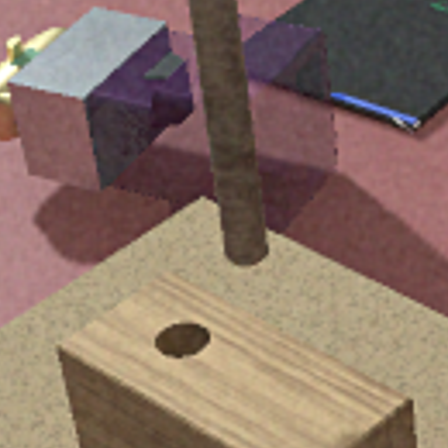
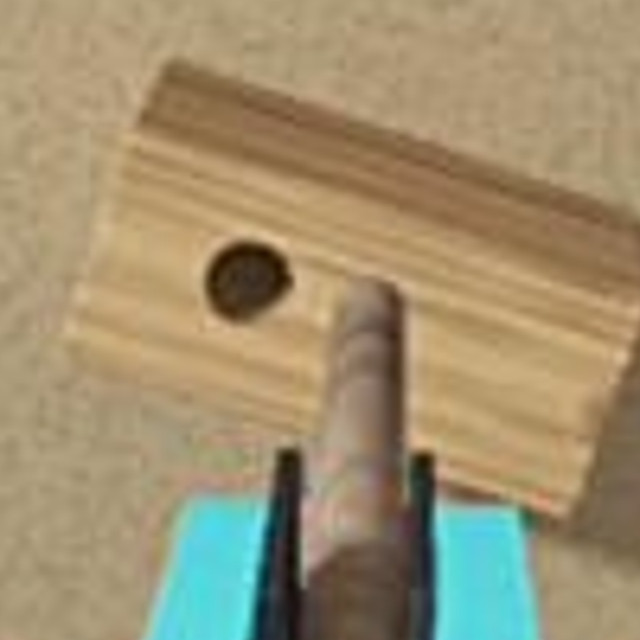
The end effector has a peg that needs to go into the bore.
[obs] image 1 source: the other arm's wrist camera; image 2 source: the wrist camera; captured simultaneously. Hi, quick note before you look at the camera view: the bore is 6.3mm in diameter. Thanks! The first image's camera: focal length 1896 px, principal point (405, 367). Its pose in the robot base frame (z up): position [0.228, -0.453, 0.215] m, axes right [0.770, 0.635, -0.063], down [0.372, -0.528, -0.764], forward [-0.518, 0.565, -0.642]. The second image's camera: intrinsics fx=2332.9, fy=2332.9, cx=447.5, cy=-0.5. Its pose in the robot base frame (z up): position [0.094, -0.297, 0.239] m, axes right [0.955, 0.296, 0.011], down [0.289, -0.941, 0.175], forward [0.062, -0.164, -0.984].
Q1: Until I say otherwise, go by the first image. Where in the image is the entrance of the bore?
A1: (182, 339)
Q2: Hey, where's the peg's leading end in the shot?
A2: (247, 257)
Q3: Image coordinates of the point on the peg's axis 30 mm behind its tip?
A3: (213, 11)
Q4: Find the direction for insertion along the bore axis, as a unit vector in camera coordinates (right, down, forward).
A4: [0.06, 0.76, 0.64]
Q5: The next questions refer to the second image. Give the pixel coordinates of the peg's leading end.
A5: (370, 307)
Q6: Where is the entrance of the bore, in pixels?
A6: (248, 283)
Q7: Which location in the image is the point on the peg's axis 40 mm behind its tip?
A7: (355, 557)
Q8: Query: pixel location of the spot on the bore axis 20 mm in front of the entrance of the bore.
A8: (224, 379)
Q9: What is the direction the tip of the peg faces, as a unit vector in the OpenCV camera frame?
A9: [-0.02, -0.17, 0.99]
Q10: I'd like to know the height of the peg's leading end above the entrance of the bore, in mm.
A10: 12.1 mm
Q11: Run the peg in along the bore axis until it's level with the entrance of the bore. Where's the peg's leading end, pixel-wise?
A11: (373, 255)
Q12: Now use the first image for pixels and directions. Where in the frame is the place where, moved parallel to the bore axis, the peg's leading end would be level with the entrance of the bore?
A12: (260, 344)
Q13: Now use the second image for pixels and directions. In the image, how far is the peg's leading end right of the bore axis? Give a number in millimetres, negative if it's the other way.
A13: 8.3
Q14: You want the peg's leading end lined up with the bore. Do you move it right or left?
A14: left
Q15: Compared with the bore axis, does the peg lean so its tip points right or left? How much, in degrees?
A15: 0°
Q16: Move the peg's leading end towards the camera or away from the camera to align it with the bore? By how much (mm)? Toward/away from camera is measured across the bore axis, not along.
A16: away, 3.5 mm
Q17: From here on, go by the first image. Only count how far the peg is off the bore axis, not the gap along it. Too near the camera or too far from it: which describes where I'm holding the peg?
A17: Too near the camera.
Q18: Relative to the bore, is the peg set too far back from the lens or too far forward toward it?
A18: Too far forward toward the lens, 3.0 mm.
